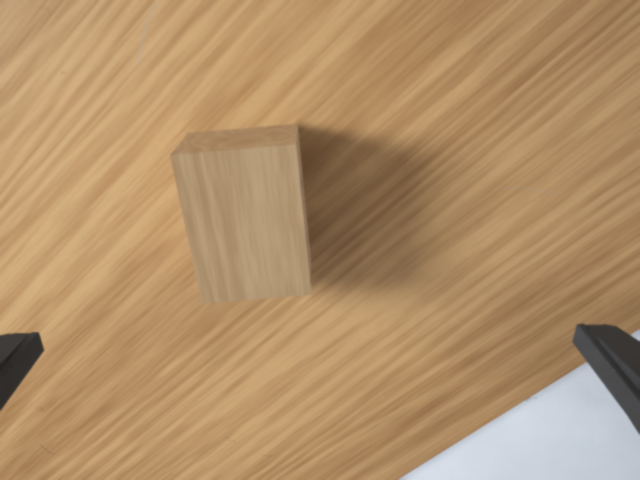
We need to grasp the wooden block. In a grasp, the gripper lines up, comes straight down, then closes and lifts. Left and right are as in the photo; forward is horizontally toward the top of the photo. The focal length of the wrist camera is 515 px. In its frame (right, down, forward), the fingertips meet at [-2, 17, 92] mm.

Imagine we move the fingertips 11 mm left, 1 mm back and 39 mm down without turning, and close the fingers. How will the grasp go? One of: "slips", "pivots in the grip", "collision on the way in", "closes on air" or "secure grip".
secure grip

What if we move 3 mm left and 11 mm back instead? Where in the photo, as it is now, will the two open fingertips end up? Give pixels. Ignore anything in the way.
[41, 390] and [545, 381]

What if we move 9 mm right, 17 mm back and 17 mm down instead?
[135, 357] and [560, 350]

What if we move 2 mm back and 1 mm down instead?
[48, 346] and [567, 338]
